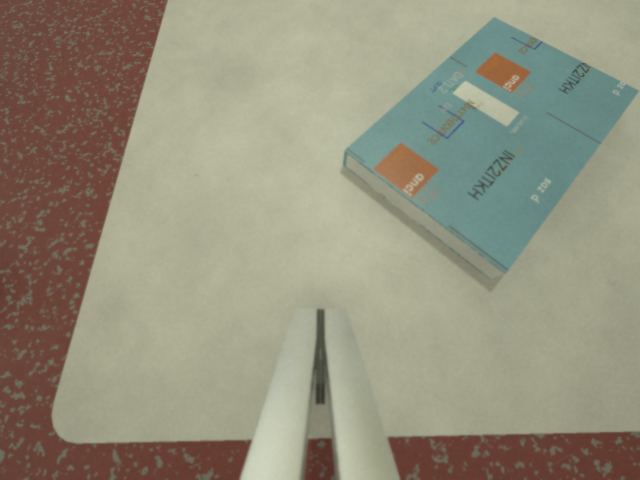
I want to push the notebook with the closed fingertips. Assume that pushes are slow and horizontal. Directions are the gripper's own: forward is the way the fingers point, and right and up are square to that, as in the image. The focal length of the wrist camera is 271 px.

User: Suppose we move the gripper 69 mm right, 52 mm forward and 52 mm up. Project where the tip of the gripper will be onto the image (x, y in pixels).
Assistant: (459, 165)

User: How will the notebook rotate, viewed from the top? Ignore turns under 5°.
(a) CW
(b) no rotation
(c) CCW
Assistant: b
